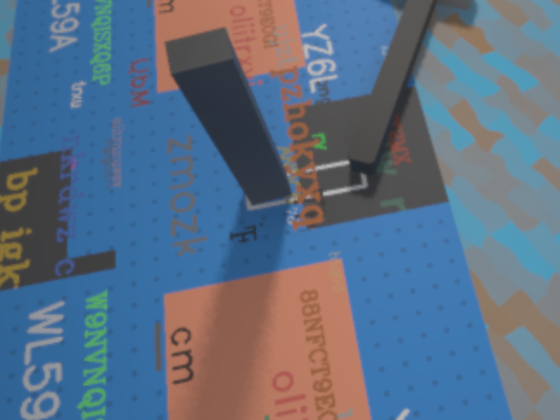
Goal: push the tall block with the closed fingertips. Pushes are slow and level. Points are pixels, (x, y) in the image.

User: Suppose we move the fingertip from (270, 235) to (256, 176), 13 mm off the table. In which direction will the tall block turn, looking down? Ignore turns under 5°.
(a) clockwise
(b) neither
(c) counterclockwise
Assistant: a
